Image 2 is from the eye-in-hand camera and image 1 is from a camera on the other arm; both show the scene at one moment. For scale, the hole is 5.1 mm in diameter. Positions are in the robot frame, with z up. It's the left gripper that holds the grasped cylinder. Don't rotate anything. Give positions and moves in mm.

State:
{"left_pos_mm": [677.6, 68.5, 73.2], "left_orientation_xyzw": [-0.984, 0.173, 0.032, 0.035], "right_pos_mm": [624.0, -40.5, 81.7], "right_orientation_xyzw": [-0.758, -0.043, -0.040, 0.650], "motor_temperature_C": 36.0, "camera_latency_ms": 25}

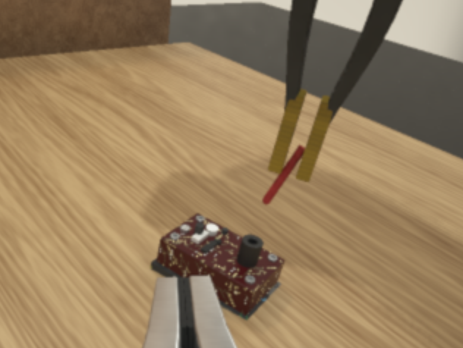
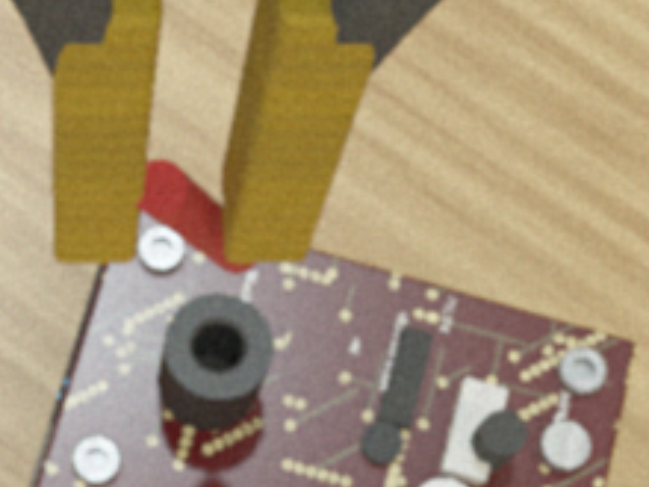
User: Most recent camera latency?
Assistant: 25 ms
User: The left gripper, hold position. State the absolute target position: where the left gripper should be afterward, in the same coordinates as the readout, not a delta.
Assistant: [677.6, 68.5, 73.2]
